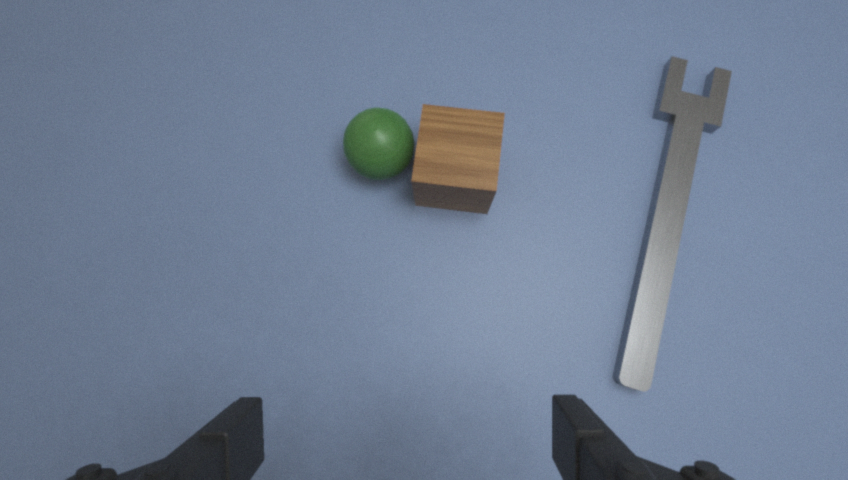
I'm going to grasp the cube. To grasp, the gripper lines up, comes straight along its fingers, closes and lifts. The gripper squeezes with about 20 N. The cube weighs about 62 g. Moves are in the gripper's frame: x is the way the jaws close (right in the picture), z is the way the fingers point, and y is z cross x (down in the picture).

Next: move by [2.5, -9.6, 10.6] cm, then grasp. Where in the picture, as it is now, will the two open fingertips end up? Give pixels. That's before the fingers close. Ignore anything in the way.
[377, 161] and [546, 158]

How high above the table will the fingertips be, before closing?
5.5 cm

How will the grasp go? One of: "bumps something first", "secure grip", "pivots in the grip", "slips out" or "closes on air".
closes on air
